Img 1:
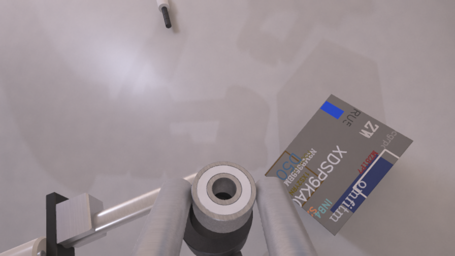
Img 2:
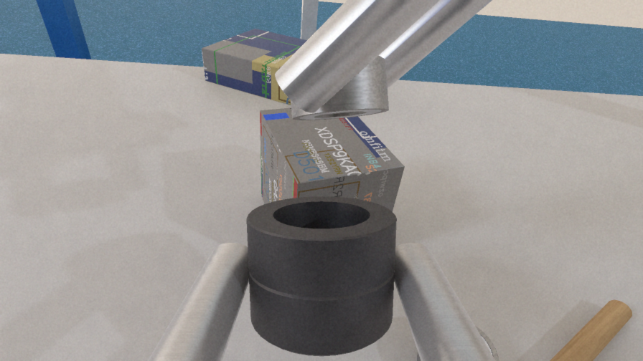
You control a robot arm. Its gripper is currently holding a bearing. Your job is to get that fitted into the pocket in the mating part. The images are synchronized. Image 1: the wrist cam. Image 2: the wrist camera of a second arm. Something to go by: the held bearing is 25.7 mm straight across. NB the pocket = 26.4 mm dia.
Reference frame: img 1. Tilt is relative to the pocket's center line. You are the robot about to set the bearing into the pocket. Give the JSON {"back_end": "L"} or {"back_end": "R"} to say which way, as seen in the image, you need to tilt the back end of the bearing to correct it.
{"back_end": "L"}
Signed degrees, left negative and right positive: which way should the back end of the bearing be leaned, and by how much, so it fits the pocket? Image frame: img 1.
-4°
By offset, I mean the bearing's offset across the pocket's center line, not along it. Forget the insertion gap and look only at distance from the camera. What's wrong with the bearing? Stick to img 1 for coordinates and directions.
Too close to the camera.
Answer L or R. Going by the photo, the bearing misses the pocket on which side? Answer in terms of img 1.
R
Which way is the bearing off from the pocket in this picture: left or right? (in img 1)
right
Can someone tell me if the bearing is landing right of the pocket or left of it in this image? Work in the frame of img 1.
It's landing right of it.
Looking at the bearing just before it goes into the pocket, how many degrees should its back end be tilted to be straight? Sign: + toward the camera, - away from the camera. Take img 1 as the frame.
+6°
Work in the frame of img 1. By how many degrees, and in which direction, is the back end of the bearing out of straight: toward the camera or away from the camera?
6°, away from the camera
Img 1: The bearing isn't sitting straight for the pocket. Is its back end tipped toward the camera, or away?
Away
